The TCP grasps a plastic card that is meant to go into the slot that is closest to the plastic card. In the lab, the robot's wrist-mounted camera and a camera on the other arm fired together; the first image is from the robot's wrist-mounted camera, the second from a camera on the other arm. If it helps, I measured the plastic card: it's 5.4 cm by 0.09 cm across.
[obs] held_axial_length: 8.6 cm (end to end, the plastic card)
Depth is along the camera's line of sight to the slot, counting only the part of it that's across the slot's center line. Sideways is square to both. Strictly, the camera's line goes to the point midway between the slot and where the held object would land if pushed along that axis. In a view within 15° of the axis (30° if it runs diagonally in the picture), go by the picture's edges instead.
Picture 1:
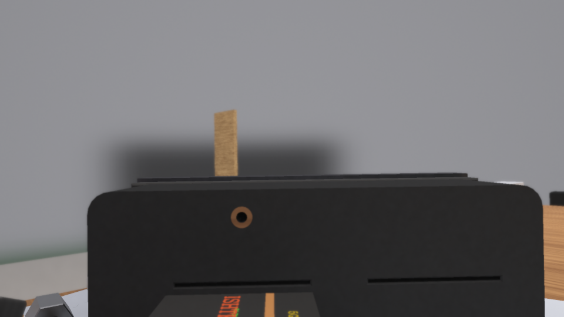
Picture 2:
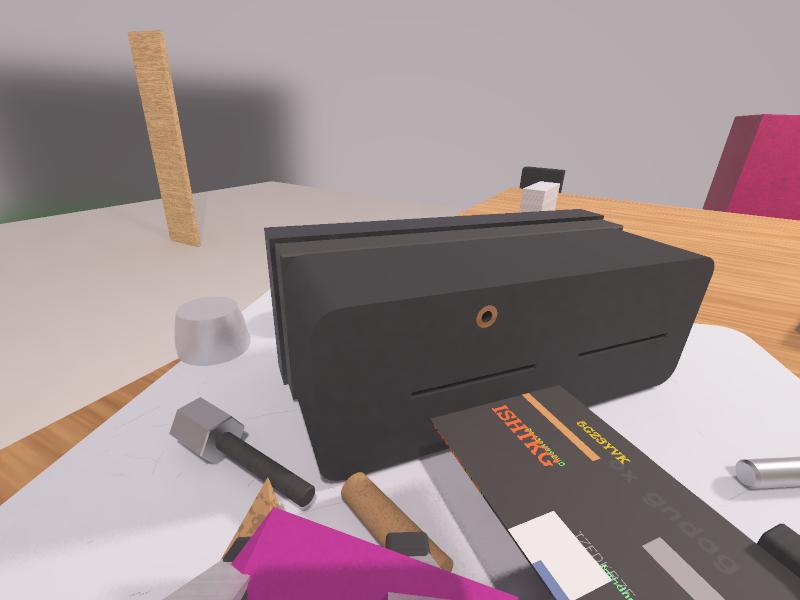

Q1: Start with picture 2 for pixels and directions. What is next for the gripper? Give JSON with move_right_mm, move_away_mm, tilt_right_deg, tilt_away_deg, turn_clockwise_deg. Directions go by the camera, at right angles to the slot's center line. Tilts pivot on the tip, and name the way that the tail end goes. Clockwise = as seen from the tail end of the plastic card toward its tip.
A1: {"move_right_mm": -0.1, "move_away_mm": 0.3, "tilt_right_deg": 0, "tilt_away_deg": 0, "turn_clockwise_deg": 0}
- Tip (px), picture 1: (239, 294)
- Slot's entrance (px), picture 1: (242, 284)
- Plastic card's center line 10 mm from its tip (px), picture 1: (237, 304)
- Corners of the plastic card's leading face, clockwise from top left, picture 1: (169, 295), (308, 292), (308, 294), (169, 297)
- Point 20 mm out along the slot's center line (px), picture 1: (238, 301)
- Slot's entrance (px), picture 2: (477, 380)
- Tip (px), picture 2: (498, 401)
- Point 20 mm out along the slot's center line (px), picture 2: (509, 413)
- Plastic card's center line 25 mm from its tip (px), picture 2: (547, 451)
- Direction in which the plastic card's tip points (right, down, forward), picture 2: [-0.39, -0.41, 0.83]
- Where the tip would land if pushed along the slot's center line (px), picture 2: (477, 379)
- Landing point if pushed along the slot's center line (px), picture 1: (242, 283)

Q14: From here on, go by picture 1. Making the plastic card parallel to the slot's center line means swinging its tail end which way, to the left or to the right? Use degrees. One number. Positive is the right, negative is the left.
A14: 0.2
